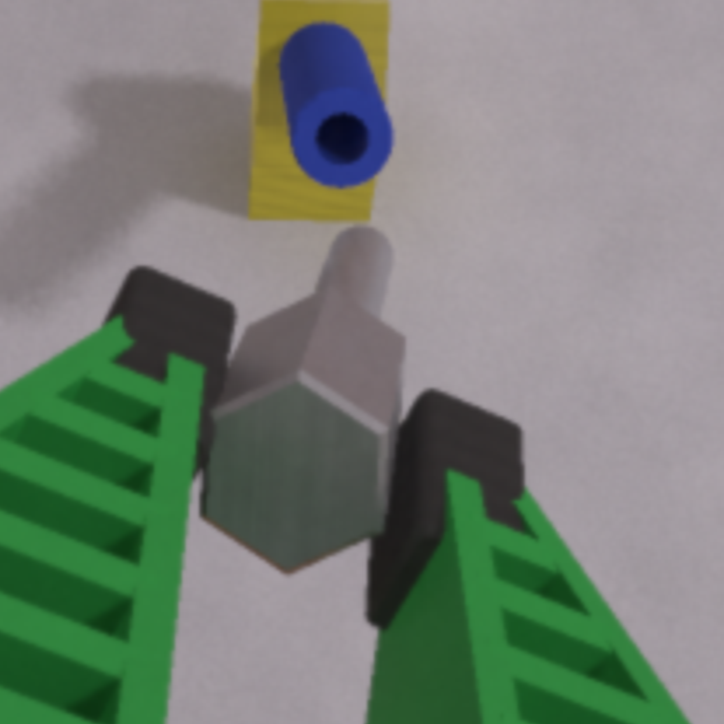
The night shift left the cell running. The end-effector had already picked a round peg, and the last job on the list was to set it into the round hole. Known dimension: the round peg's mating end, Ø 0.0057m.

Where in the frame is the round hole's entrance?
[342, 139]

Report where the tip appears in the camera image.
[361, 257]

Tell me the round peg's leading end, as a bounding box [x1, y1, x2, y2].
[329, 225, 393, 289]

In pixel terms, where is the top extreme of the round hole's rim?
[342, 112]

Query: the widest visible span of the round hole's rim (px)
54 px

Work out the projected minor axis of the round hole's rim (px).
52 px

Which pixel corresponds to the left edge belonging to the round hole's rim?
[315, 139]

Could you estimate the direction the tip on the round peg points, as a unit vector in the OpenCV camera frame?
[0.07, -0.09, 0.99]

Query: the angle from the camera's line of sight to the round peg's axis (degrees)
14 degrees

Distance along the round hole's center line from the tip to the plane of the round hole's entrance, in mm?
Can't tell exactly from nearly end-on: roughly 53 to 78 mm. A side view would settle it.

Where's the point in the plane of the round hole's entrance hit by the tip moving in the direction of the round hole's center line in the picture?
[325, 108]

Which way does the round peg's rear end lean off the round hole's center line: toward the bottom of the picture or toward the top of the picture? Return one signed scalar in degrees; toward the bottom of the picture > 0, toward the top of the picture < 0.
-4

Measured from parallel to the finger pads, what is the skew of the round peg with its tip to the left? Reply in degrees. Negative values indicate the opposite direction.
-9

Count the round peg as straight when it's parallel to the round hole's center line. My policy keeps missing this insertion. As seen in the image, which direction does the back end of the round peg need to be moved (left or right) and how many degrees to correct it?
Right, 8 degrees

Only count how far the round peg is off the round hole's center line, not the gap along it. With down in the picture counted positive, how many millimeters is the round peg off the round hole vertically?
-3.6 mm

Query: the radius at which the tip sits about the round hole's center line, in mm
4.1 mm
